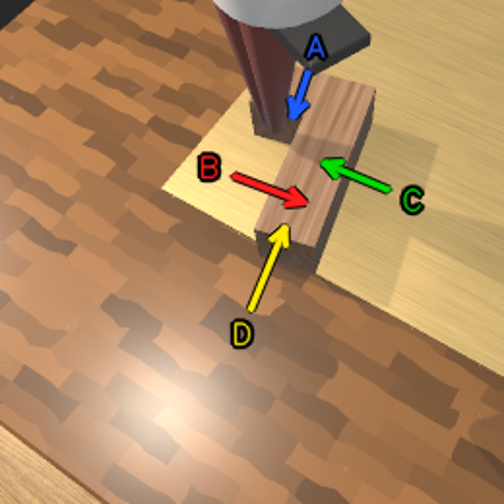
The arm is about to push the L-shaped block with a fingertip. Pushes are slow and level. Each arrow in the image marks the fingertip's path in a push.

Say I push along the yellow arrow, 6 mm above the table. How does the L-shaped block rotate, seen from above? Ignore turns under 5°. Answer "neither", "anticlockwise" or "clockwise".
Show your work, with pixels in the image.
The push goes from (250, 309) to (284, 228).
In the image, it goes mostly up.
The center of mass is at (311, 154). Projected to the push's height, it's at (311, 163).
The push's line passes through the center of mass.
Pushing up, through the center of mass, slides it with almost no turn.
Answer: neither
